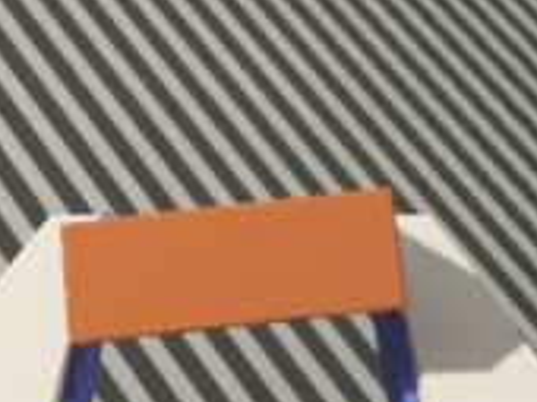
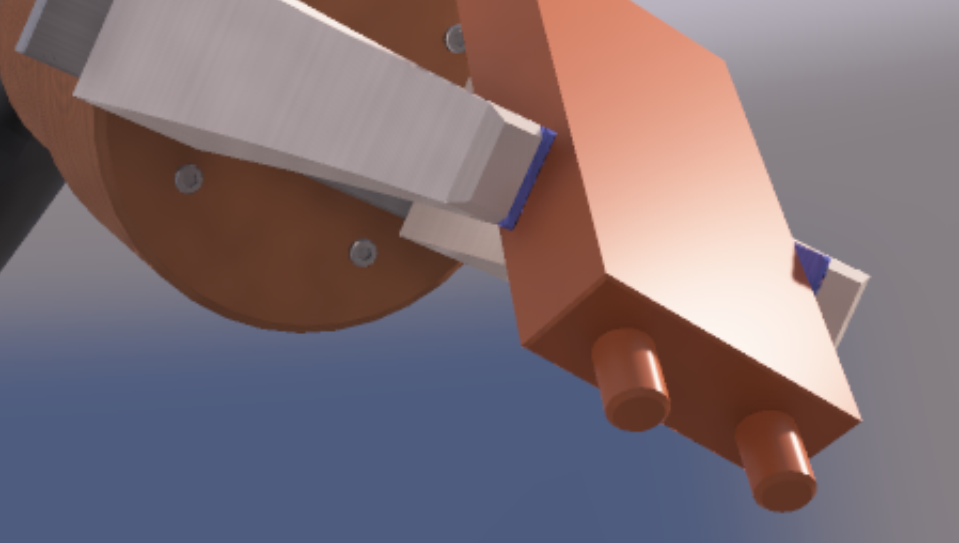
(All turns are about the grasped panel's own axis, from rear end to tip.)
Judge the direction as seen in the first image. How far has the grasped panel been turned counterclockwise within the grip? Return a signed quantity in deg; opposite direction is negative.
+6
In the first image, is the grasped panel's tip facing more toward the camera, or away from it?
Away
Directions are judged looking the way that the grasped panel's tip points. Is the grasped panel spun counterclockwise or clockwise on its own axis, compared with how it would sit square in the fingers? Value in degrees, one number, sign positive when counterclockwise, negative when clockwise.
+6
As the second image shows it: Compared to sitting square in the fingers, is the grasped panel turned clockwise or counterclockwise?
Clockwise
